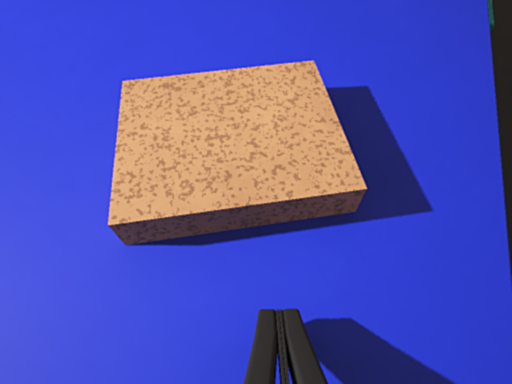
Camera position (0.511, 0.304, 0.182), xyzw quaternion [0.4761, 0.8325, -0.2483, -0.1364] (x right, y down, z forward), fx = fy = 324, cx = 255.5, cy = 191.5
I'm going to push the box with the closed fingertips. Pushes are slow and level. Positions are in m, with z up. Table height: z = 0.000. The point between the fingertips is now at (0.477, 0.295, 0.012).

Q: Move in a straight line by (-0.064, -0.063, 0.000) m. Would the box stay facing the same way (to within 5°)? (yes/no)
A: yes
